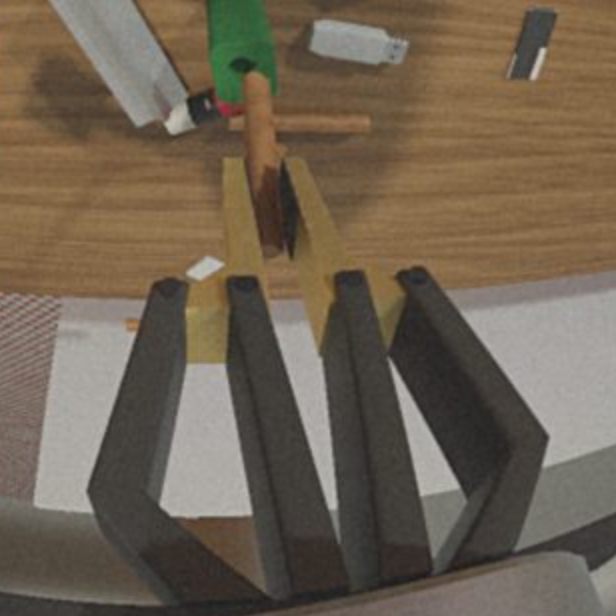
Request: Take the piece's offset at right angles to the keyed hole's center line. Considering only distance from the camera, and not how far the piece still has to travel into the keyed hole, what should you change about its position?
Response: Move it closer to the camera

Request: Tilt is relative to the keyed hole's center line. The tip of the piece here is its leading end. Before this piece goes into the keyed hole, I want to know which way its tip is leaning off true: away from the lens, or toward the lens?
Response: Toward the lens

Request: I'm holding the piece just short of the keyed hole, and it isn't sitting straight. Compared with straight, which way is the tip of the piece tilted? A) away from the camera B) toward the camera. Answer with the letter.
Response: B

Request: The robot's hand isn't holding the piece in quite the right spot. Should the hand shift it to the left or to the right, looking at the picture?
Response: It should shift it to the left.

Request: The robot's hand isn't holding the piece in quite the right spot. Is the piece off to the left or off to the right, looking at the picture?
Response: It's off to the right.

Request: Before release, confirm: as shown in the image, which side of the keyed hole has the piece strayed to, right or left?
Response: Right

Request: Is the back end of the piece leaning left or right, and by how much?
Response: Left, 3°

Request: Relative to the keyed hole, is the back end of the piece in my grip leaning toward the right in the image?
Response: No

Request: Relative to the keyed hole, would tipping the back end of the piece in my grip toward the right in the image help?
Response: Yes

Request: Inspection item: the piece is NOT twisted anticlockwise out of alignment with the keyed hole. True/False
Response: True

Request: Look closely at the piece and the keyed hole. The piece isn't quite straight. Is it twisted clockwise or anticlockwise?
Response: clockwise

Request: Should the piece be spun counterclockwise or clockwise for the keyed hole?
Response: Counterclockwise
